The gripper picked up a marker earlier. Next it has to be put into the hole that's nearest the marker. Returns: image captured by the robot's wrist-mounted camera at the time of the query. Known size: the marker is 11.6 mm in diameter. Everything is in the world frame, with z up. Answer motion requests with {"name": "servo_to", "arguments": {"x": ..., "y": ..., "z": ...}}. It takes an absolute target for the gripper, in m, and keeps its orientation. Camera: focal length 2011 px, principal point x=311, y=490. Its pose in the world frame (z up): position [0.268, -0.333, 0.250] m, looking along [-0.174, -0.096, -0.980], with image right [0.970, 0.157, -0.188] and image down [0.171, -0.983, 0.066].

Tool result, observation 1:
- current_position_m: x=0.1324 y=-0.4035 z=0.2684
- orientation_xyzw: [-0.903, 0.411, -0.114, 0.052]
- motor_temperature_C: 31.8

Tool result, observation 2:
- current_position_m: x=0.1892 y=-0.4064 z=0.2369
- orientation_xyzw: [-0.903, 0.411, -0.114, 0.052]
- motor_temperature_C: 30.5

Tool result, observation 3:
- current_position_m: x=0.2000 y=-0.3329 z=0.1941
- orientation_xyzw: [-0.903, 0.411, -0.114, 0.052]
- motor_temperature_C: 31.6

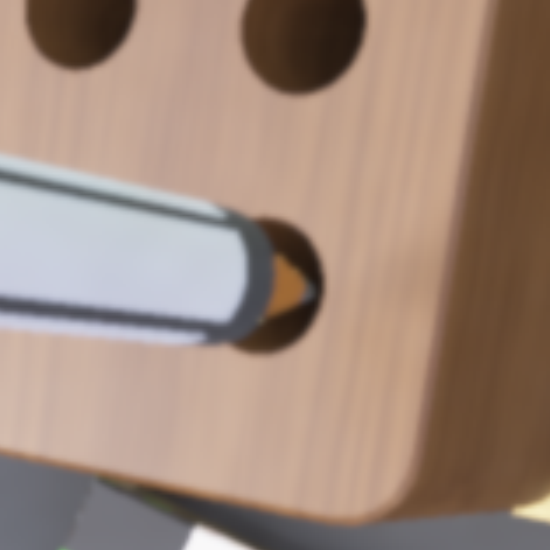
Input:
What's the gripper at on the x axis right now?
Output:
0.2000 m
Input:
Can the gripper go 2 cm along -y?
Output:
{"name": "servo_to", "arguments": {"x": 0.2000, "y": -0.3529, "z": 0.1941}}
